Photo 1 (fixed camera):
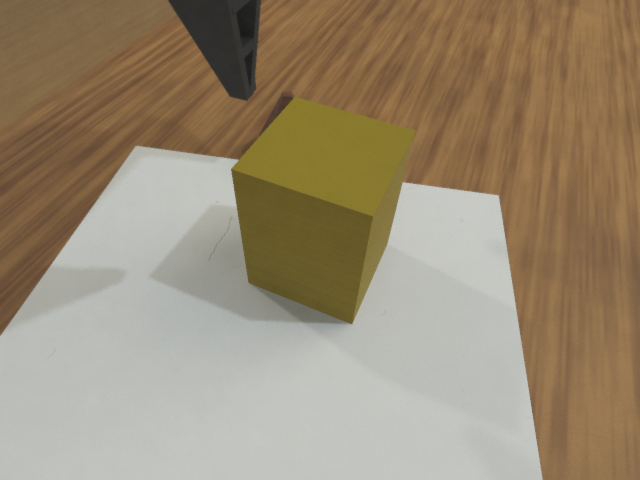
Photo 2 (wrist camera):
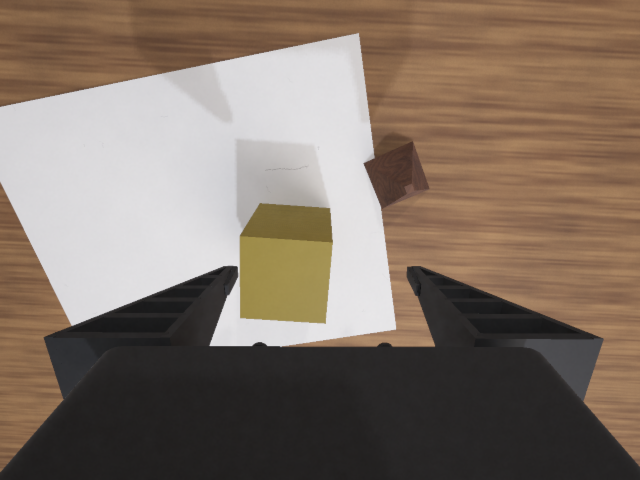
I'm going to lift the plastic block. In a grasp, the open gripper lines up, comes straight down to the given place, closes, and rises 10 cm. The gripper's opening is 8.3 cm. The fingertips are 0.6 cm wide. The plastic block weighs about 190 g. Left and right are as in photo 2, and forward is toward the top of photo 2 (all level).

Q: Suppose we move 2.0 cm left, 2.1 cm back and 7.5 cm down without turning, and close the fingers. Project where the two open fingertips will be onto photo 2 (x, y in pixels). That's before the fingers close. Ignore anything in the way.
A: (235, 251) and (353, 252)

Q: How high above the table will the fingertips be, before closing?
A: 2.8 cm

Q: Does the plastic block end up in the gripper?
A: Yes.
